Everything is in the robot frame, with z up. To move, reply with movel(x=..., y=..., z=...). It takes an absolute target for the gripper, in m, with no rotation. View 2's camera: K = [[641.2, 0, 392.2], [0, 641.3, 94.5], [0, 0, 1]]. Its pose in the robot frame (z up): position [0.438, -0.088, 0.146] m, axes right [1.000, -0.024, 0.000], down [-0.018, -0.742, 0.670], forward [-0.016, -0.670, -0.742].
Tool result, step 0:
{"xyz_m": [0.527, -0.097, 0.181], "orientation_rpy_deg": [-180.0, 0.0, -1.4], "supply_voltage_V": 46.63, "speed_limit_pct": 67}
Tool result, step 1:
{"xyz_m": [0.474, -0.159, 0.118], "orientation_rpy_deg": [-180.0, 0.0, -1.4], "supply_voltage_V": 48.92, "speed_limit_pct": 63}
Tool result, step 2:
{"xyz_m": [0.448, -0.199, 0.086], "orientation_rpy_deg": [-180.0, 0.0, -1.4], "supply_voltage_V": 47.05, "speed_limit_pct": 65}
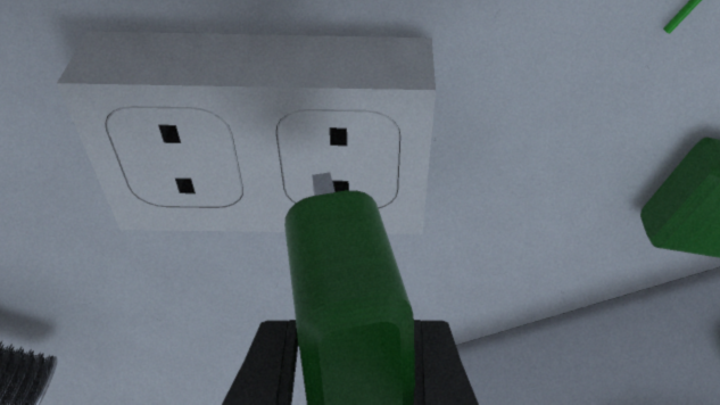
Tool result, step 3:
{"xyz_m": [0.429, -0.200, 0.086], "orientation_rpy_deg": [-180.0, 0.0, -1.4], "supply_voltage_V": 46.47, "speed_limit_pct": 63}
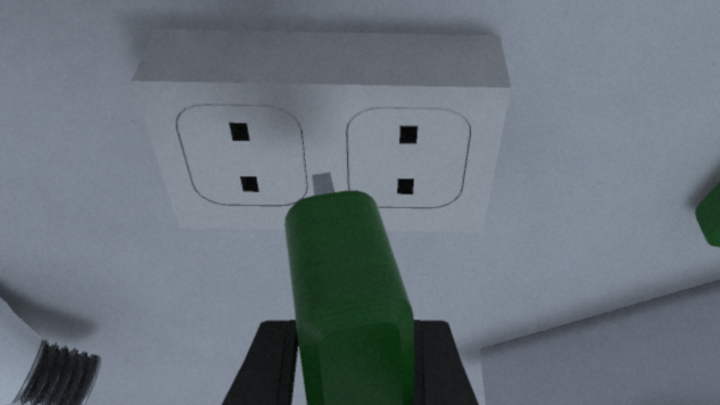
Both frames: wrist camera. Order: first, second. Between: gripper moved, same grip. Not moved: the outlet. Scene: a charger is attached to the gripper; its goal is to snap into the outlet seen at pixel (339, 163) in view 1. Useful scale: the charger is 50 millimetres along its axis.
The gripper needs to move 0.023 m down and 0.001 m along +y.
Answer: movel(x=0.429, y=-0.199, z=0.063)
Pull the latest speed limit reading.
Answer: 63%
